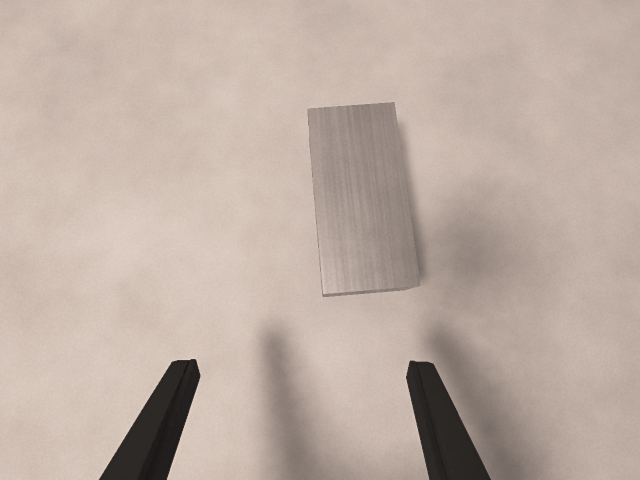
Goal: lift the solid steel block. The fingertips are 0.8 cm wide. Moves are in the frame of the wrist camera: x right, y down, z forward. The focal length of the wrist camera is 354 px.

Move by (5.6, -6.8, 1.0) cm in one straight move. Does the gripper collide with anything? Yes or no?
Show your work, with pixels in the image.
Path of the gripper's tip: (303, 367) to (477, 149)
Height above the table: 5.6 cm to 6.0 cm
Nothing is in the way.
Answer: No

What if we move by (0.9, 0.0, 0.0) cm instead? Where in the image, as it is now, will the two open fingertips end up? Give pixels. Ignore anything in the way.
(230, 366) and (438, 368)

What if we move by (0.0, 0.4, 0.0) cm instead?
(198, 380) and (407, 381)

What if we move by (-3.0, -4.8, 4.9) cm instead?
(167, 216) and (310, 217)

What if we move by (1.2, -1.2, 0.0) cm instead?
(239, 327) and (447, 328)

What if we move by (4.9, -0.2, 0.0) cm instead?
(363, 358) and (571, 360)

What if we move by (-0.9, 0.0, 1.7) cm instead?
(190, 349) and (369, 350)
